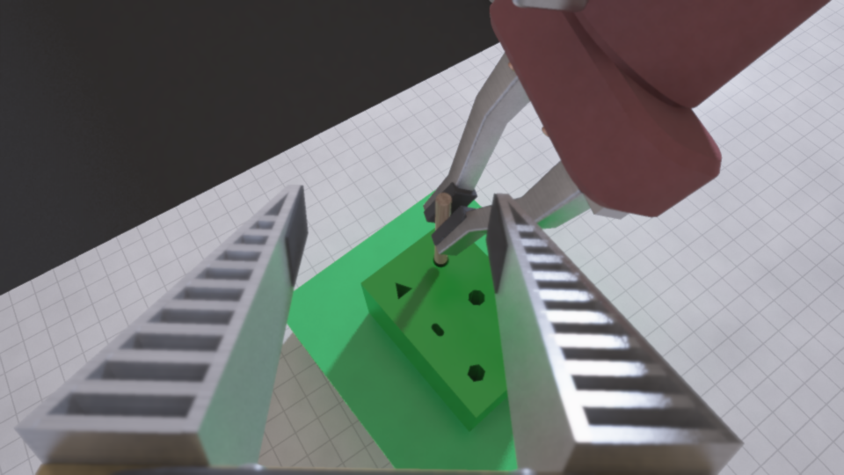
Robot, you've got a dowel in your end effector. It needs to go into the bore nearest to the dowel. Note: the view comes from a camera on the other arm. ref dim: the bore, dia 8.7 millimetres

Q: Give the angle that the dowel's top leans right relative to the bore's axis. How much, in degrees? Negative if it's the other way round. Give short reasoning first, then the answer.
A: Tip at [440, 258]
50 mm back along its center line: [443, 211]
If it were straight, that would be at [443, 211]
The difference has a component of 0.1 px left
At about 2.12 px/mm, that's 0.1 / 2.12 = 0.0 mm
Its top leans asin(0.0 / 50) = 0° that way
Answer: 0
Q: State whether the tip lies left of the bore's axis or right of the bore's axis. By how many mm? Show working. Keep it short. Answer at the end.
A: Tip at [440, 258], bore at [440, 260]
Gap along the axis ≈ 3.7 mm
Pushed straight in, it lands at [440, 261]
Its miss has a component of 0.1 px right
Scale that way ≈ 1.77 px/mm
Offset = 0.1 / 1.77 = 0.1 mm
Answer: Right, 0.1 mm
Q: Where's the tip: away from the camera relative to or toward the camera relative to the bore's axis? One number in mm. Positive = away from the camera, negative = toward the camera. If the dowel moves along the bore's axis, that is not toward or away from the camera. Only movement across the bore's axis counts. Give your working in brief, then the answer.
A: Tip at [440, 258], bore at [440, 260]
Gap along the axis ≈ 3.7 mm
Pushed straight in, it lands at [440, 261]
Its miss has a component of 1.1 px toward the camera
Scale that way ≈ 1.59 px/mm
Offset = 1.1 / 1.59 = 0.7 mm
Answer: -0.7
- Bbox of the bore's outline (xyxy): [432, 253, 448, 267]
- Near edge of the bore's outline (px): [440, 267]
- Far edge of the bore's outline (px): [440, 253]
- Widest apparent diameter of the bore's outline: 15 px
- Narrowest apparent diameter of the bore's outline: 14 px
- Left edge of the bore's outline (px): [432, 259]
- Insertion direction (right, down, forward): [0.01, 0.48, 0.87]
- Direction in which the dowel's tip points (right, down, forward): [0.02, 0.48, 0.88]
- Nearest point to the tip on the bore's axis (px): [440, 257]
